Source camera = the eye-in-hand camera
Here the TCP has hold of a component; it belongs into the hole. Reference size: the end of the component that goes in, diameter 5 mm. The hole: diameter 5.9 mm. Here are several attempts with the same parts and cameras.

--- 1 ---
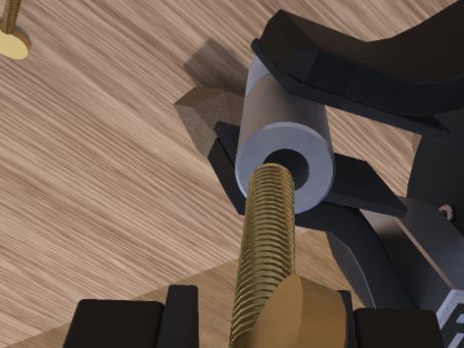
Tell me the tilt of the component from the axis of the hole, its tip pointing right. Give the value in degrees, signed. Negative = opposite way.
+1
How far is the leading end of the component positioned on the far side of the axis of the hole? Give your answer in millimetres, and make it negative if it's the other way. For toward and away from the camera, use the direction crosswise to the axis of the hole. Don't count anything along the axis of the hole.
-3
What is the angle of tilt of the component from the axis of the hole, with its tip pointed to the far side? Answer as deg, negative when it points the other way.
0
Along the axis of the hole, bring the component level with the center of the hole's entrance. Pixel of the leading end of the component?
(272, 149)

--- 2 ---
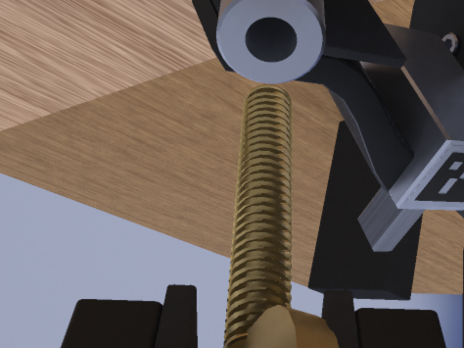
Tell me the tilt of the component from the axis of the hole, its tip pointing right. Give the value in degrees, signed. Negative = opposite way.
0
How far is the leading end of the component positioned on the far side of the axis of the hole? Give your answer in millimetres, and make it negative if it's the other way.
0
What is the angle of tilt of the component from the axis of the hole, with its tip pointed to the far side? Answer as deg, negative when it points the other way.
0
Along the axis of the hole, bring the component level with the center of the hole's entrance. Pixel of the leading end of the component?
(270, 40)

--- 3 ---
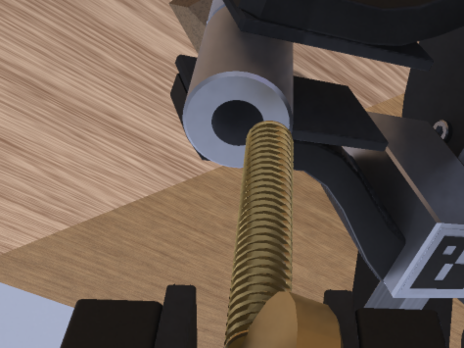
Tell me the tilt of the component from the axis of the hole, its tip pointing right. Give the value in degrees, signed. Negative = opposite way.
0
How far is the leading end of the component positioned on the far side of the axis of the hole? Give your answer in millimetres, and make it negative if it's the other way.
-2
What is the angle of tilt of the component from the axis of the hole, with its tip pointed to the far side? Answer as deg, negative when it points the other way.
0
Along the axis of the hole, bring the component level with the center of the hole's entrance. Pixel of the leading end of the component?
(271, 113)

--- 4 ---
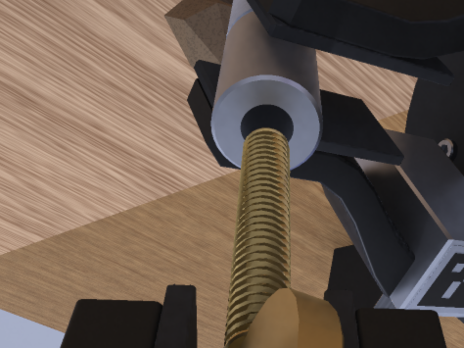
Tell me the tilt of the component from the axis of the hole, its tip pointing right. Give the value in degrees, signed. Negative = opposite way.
0
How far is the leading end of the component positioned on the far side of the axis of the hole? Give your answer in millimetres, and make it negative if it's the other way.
0
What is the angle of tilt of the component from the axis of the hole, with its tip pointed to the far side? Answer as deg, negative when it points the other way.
0
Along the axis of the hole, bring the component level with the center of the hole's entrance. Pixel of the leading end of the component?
(267, 128)

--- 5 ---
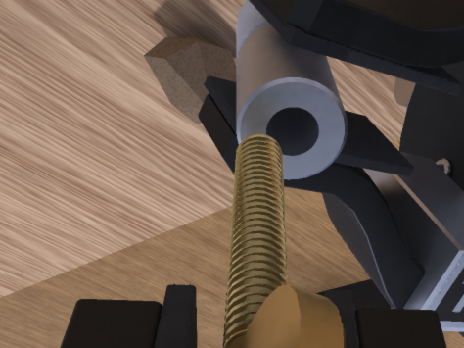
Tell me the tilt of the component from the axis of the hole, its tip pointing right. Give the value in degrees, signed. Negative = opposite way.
+2
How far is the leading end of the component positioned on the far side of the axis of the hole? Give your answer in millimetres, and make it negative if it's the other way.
0
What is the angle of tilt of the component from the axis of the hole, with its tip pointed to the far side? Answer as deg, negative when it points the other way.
-2
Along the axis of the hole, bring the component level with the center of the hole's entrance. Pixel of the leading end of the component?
(258, 138)

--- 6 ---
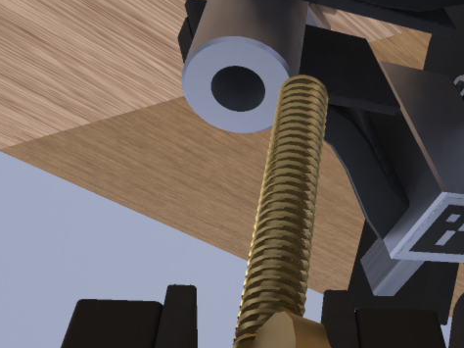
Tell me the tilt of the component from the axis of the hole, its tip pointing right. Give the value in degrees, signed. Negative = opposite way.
0
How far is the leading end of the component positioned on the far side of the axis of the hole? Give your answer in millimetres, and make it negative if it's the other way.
-4
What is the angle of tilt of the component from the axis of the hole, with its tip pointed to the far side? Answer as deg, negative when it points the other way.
-4
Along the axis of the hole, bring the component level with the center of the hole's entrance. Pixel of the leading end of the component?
(306, 69)

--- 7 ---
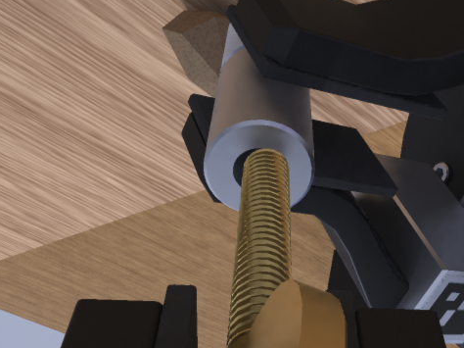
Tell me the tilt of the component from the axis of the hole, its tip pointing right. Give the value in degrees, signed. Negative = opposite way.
0
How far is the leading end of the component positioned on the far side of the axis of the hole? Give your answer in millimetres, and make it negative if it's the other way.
-2
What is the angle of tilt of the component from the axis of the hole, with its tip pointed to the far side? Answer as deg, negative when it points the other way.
+5
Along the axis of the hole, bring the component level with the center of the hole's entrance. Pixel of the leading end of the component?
(266, 158)

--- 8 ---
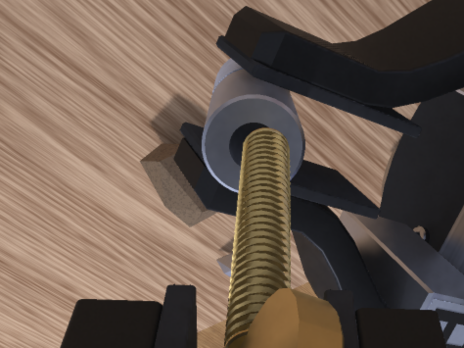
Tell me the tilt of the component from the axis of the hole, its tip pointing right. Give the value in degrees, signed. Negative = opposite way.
+3
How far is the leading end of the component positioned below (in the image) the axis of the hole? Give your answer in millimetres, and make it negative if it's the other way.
-2
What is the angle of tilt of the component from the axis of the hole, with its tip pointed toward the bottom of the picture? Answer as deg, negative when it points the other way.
-15
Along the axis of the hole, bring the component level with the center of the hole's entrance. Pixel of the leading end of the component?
(263, 127)
